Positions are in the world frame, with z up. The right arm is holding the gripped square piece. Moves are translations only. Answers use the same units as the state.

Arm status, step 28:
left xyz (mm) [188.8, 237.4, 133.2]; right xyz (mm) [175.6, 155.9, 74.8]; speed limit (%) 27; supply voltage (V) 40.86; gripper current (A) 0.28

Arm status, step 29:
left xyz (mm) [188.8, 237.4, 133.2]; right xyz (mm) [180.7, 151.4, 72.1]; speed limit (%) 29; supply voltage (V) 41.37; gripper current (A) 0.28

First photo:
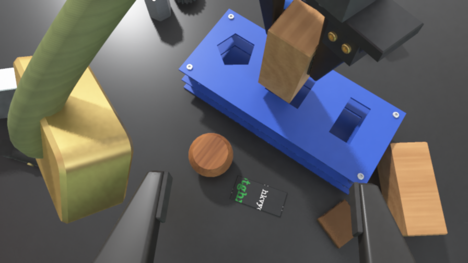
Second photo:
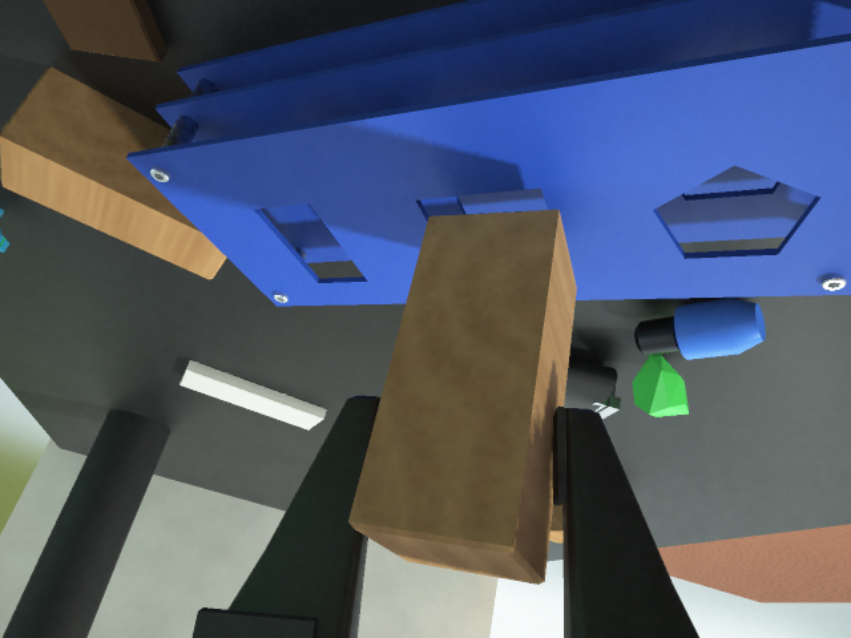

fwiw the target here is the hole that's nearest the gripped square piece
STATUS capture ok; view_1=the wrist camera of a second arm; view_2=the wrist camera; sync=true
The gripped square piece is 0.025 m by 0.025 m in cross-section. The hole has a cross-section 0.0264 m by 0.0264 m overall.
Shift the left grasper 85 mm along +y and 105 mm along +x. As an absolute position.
[293.8, 322.4, 133.2]
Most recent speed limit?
29%
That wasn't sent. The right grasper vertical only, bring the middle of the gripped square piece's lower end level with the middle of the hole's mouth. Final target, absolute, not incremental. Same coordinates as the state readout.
[180.7, 151.4, 64.9]
